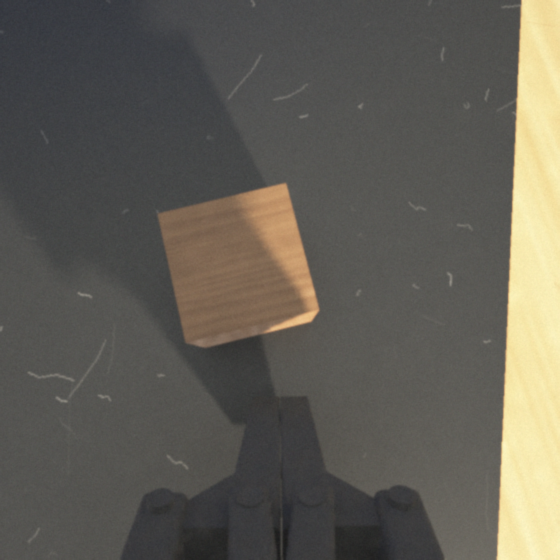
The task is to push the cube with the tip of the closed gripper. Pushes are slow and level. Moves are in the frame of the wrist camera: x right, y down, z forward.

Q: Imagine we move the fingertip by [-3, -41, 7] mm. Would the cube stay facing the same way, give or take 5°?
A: No

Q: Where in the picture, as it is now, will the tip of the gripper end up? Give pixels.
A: [270, 271]

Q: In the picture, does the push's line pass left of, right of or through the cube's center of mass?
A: Right of it

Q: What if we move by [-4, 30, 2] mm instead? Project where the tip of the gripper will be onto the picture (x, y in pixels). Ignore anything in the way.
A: [263, 554]

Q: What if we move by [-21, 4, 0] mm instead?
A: [197, 453]
